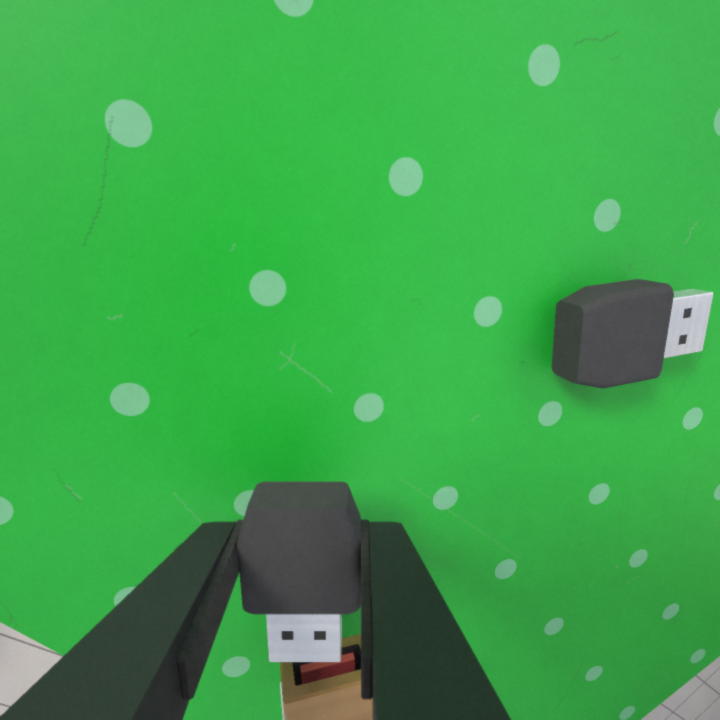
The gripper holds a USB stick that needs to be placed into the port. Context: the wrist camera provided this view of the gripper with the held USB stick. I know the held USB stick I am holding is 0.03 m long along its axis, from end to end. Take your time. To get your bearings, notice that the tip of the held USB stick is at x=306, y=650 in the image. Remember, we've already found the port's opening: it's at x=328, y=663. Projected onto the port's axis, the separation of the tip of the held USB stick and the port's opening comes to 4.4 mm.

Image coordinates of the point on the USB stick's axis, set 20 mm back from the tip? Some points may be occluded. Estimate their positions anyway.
x=302, y=551
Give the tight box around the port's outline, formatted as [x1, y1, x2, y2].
[291, 643, 365, 686]
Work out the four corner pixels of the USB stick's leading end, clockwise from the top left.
x=273, y=639, x=342, y=639, x=341, y=663, x=268, y=663
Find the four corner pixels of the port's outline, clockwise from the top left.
x=291, y=659, x=358, y=643, x=365, y=668, x=294, y=686
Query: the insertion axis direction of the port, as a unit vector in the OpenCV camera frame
[0.01, 0.95, 0.32]
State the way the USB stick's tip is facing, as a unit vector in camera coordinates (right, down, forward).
[0.00, 0.97, 0.26]
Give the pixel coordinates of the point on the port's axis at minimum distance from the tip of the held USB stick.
x=327, y=645
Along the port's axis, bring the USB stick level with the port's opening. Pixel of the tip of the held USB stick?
x=307, y=669
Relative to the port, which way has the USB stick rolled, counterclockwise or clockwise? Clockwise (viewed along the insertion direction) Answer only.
clockwise
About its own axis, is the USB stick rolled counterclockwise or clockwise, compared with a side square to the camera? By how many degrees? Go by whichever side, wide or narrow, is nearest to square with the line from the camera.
clockwise, 9°
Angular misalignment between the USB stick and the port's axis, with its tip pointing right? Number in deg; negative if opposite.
-1
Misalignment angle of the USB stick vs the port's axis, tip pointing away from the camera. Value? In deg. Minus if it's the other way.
-3
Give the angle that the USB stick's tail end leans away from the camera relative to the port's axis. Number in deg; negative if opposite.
3
